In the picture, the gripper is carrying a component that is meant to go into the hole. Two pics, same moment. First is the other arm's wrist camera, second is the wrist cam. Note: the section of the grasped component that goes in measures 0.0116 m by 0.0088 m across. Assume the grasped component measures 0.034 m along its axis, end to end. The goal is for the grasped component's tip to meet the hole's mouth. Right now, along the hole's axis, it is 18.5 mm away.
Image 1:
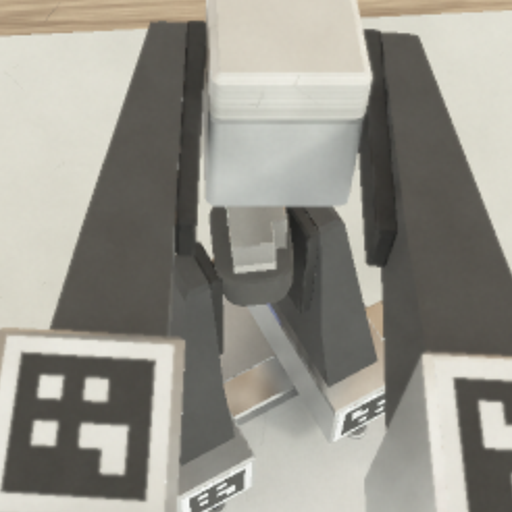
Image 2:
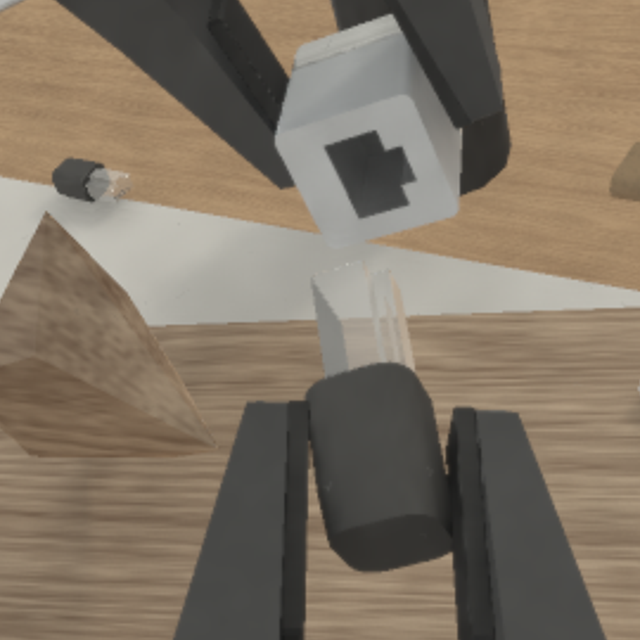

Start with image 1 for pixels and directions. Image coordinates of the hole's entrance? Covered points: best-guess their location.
(272, 149)
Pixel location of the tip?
(248, 209)
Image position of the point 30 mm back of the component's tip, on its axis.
(252, 260)
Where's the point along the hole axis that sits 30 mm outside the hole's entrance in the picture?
(258, 274)
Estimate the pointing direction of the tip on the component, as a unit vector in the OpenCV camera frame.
[-0.09, -0.46, -0.89]
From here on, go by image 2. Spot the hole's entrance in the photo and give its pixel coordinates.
(367, 175)
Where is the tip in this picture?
(351, 291)
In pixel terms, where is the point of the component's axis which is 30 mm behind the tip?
(388, 515)
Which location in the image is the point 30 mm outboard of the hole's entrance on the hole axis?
(345, 326)
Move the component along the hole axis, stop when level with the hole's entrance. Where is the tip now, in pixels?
(364, 202)
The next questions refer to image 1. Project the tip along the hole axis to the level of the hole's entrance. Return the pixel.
(256, 128)
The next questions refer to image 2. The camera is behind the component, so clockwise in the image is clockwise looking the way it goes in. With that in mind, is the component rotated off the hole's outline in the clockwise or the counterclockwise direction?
It's rotated off in the clockwise direction.
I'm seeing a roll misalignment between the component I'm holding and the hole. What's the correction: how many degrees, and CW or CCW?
4° CCW
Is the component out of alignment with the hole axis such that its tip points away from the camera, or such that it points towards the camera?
towards
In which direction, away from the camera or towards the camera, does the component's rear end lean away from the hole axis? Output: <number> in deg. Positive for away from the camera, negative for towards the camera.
15
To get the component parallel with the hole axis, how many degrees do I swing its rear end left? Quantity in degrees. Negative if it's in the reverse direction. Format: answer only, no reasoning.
15
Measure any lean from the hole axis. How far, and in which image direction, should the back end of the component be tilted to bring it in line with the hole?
15° to the left
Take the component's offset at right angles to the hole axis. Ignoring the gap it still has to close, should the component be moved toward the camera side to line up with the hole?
Yes
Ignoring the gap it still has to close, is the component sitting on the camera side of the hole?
No
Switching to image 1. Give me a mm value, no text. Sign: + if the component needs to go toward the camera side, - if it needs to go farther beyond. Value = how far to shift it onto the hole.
3.5
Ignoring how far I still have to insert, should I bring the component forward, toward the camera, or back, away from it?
I should bring it forward.
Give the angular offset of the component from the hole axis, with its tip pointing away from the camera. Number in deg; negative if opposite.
-21
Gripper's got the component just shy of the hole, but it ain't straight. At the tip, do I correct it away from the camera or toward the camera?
Away
